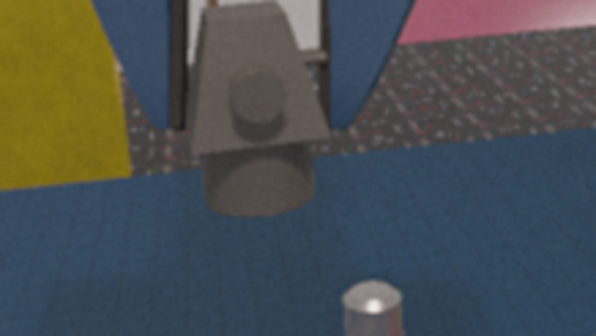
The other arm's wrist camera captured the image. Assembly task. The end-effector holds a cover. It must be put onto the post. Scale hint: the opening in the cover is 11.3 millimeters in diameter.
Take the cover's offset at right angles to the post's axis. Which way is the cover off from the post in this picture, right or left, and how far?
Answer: Left, 18.8 mm

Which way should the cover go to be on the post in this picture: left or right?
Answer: right

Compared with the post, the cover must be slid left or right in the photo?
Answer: Right

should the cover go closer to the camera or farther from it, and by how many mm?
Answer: closer to the camera, 3.3 mm
